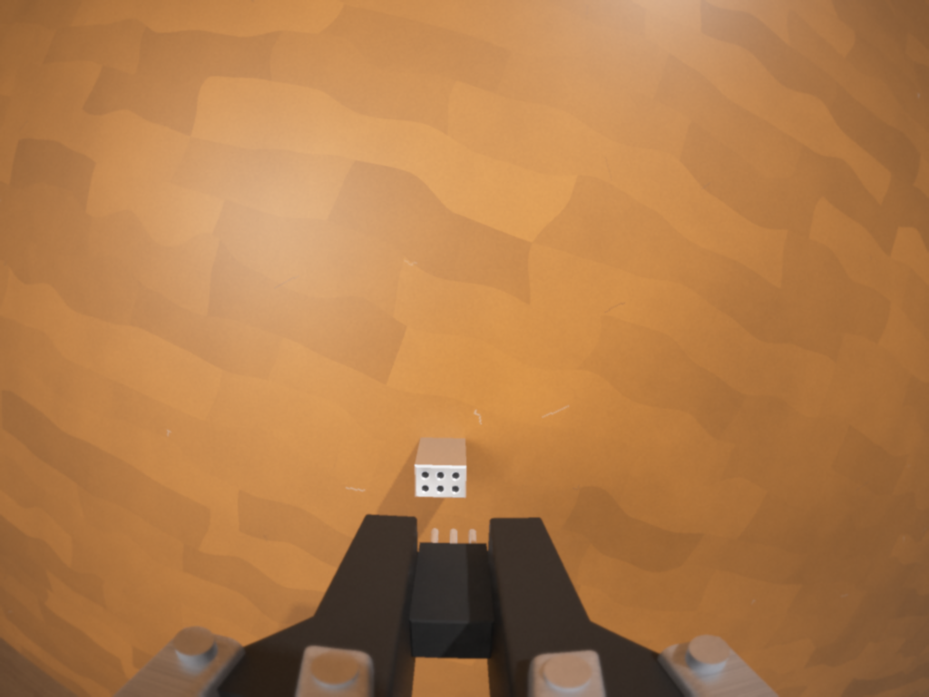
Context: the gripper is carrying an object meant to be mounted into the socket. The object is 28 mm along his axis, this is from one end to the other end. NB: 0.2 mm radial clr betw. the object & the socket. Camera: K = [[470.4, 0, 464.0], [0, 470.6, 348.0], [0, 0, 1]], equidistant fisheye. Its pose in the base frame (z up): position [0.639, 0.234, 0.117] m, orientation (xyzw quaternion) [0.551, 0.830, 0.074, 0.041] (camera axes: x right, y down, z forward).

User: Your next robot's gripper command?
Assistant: Shift the object 3.2 mm left and 1.5 mm to the near side. Then slide it straight in.
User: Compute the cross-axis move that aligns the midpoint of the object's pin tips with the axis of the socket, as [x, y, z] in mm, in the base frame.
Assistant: [-0.3, -3.6, 0.0]
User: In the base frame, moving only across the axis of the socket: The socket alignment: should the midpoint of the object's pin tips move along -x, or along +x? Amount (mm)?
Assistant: 0.3 mm -x
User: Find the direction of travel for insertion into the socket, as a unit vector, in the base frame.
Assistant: [0.00, 0.00, -1.00]
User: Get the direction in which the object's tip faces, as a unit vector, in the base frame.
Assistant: [0.00, 0.00, -1.00]
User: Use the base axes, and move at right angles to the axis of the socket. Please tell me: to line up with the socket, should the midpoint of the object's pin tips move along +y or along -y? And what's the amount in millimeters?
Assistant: 3.6 mm -y
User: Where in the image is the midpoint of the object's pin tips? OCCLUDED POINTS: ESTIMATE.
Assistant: (453, 539)
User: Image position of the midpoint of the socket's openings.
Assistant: (440, 482)
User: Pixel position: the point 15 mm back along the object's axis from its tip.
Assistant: (452, 587)
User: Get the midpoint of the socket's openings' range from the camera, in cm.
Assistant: 11.0 cm
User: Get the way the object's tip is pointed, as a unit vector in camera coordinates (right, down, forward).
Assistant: [-0.01, -0.17, 0.99]
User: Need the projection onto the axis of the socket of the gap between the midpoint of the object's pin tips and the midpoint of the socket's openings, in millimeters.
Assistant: 21.7
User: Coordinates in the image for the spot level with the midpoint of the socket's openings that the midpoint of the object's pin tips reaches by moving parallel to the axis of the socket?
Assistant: (454, 489)
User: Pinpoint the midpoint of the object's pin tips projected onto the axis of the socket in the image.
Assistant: (436, 531)
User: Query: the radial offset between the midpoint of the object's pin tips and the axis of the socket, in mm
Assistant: 3.6
